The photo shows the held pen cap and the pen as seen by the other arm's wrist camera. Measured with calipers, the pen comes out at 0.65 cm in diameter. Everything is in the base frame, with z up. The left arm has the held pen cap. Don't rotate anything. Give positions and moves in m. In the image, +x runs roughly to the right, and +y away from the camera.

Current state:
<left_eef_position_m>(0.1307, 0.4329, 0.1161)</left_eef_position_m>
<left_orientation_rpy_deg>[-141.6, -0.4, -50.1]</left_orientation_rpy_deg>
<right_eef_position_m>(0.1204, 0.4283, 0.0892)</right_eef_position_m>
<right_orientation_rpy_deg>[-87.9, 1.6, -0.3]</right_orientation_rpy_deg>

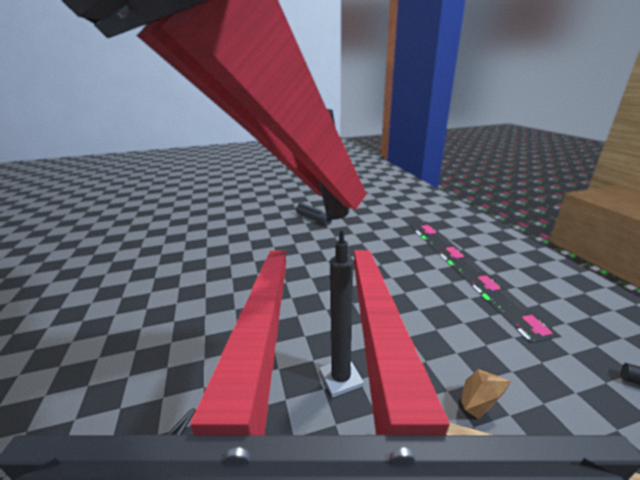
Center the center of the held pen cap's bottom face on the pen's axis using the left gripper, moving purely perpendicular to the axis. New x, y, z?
(0.1327, 0.4365, 0.1161)
